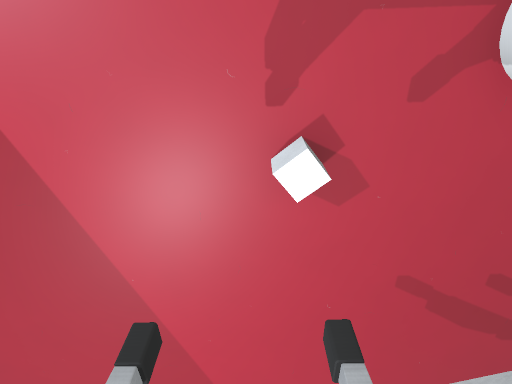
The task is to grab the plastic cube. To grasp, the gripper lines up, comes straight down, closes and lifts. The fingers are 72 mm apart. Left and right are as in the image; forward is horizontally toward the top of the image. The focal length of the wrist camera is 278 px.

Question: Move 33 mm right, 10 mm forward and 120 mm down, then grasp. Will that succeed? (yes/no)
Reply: no

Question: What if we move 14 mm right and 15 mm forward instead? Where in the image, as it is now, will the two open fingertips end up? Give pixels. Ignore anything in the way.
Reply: [188, 308] and [362, 305]

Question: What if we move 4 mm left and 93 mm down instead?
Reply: [194, 219] and [291, 216]

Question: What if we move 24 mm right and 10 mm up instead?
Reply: [210, 354] and [387, 352]

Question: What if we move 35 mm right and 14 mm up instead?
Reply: [236, 365] and [419, 363]

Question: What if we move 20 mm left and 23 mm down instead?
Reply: [134, 292] and [274, 290]

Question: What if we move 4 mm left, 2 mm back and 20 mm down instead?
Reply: [165, 299] and [307, 296]

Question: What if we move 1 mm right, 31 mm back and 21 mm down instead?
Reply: [182, 335] and [311, 333]
